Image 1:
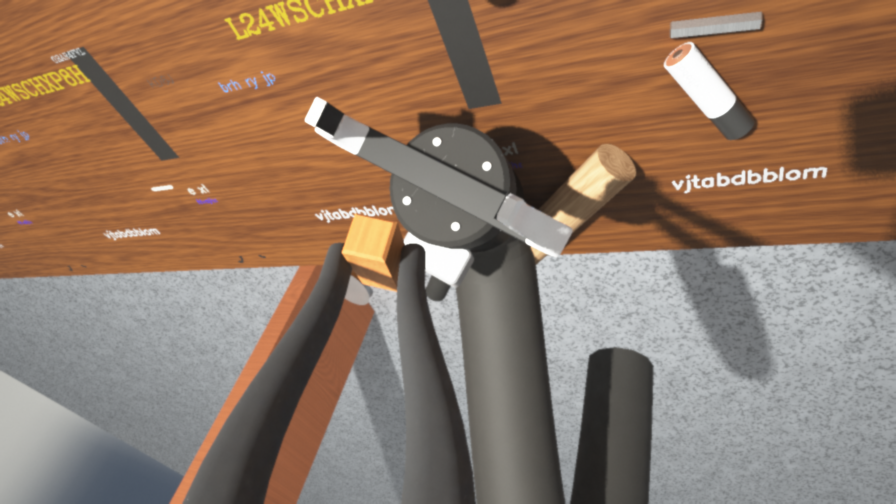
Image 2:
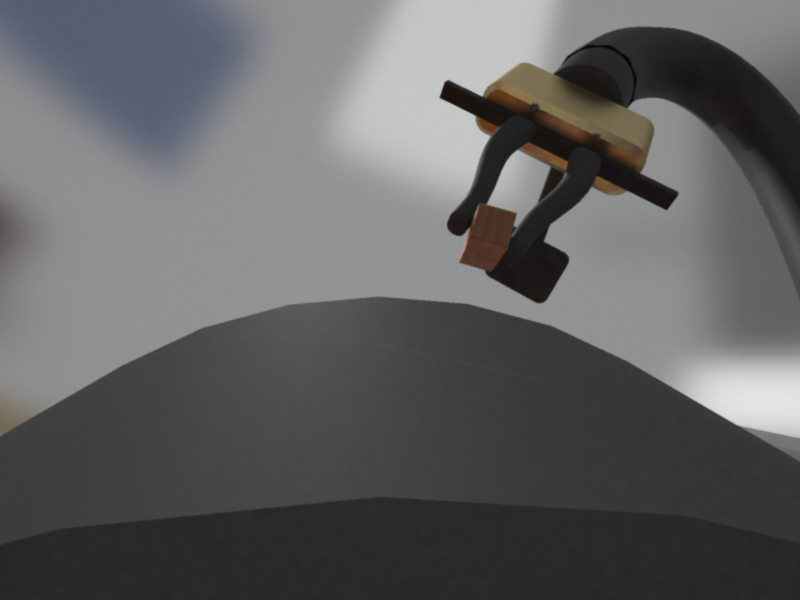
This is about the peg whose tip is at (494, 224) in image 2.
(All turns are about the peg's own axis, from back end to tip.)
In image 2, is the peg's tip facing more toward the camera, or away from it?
Toward
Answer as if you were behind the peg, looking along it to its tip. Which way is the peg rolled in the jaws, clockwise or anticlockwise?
Clockwise
